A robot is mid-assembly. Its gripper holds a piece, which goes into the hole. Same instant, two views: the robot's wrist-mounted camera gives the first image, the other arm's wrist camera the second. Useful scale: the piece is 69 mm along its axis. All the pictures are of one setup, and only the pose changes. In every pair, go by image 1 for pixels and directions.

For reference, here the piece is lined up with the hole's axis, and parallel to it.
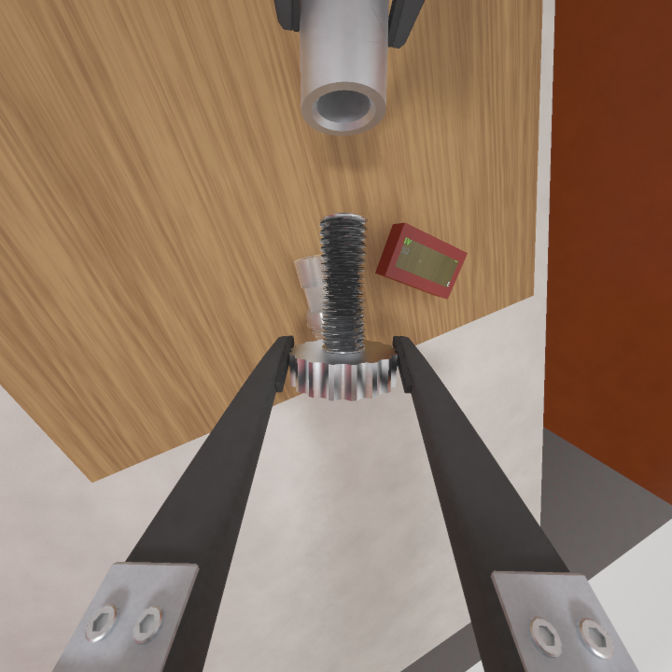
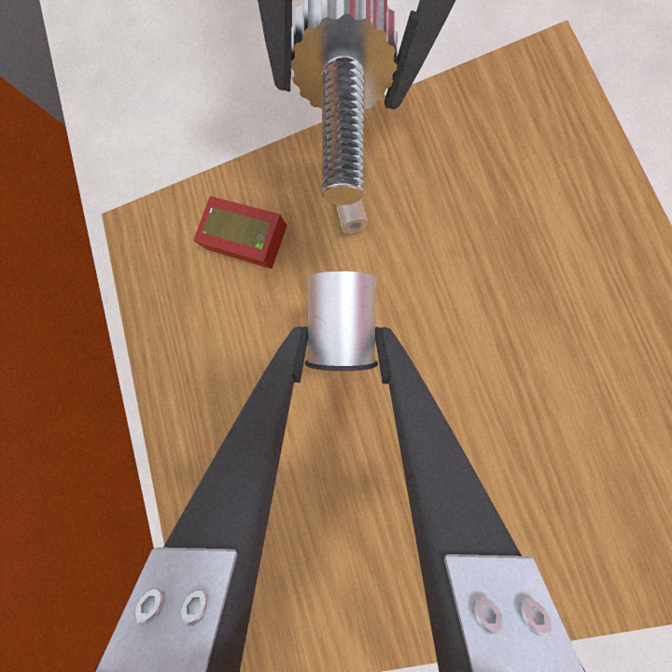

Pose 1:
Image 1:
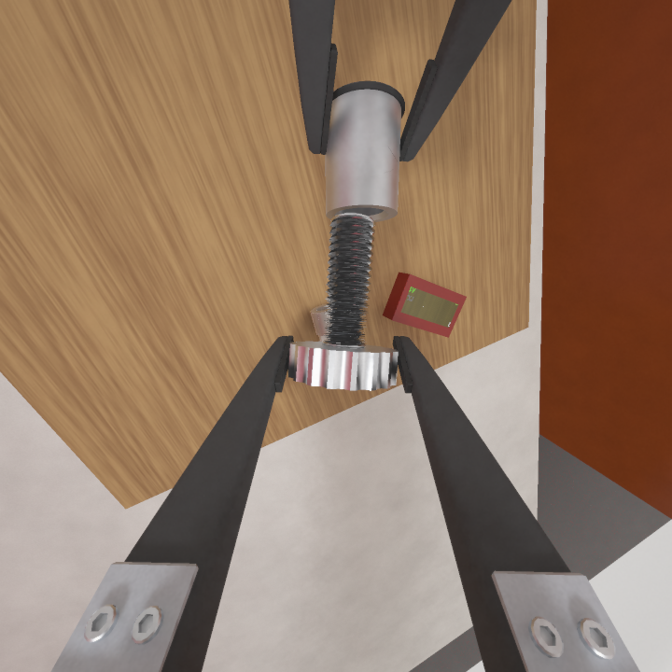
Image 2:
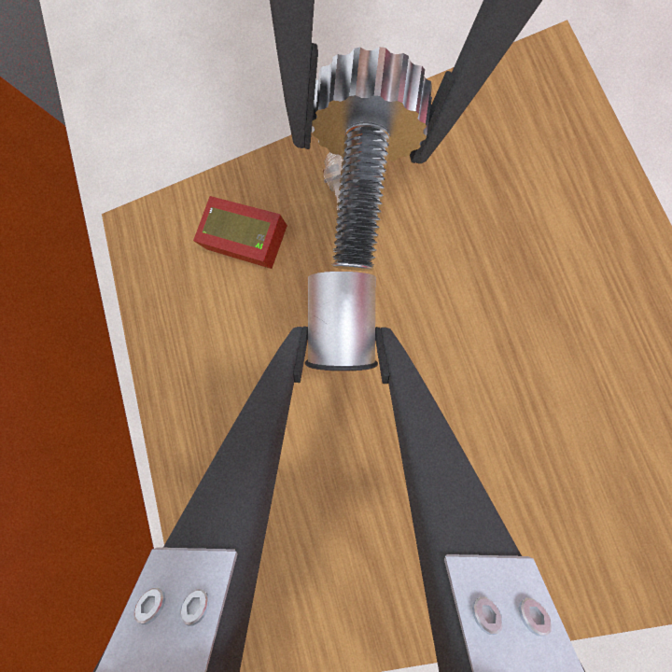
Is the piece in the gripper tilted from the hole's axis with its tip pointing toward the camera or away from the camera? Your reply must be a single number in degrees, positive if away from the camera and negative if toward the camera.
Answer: 8.7

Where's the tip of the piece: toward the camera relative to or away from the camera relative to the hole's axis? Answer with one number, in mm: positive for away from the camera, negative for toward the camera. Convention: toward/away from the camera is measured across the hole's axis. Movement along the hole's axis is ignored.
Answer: -5.2

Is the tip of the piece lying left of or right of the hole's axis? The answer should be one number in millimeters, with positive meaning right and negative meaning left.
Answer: -3.6
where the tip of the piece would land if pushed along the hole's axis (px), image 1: [353, 212]

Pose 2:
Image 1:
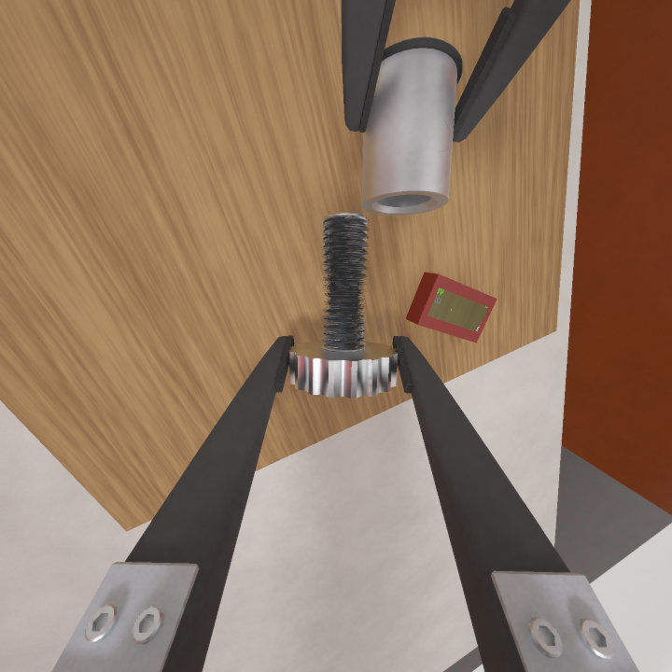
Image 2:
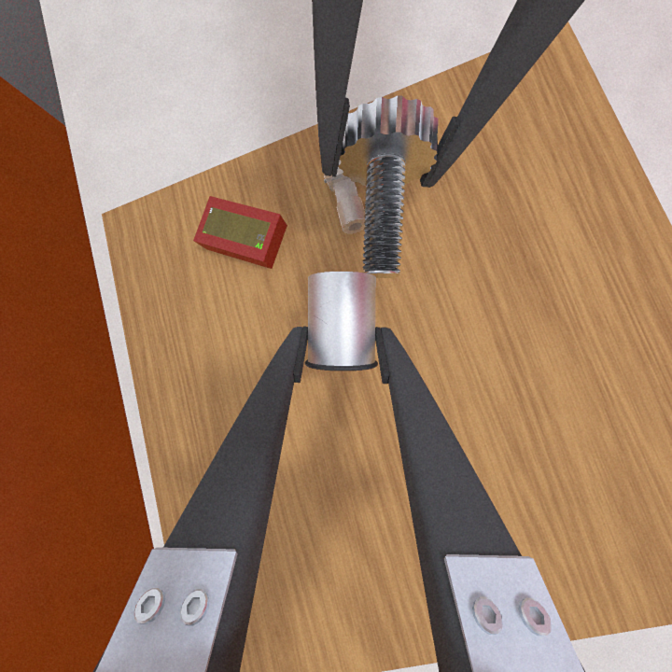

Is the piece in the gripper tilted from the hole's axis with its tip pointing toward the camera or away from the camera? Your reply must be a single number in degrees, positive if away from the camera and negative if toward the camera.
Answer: 2.5

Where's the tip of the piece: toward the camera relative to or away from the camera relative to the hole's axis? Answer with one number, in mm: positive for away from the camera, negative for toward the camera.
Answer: 4.8

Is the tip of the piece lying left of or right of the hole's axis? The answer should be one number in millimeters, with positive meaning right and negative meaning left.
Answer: -22.8
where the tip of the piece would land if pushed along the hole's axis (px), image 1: [345, 210]

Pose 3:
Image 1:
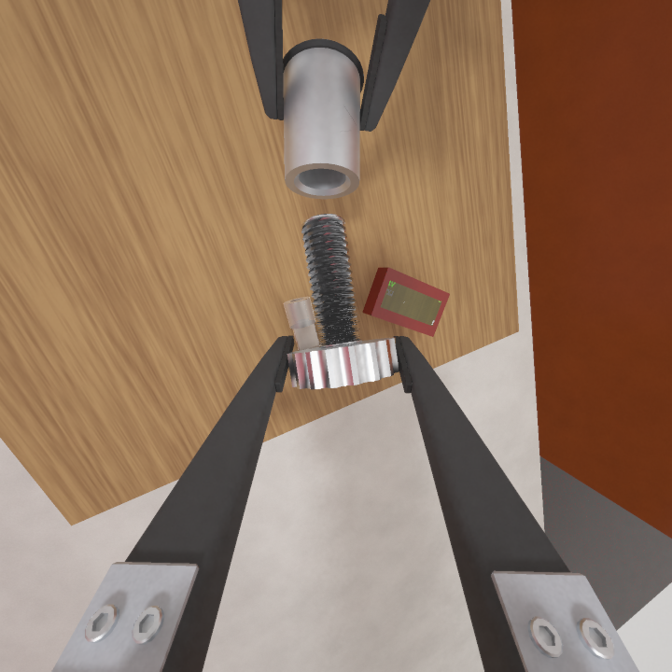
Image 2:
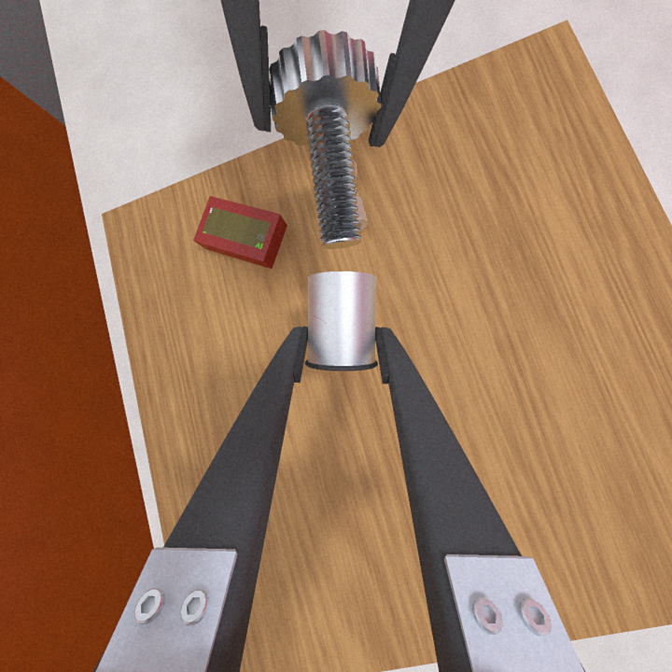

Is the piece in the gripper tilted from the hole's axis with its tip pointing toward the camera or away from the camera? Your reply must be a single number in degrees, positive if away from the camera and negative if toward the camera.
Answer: 5.7

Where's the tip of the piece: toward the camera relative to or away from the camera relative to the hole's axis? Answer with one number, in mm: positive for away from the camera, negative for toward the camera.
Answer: 2.1

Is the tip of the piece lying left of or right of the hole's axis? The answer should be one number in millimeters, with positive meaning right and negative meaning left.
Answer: 0.0
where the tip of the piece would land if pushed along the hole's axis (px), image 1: [322, 185]
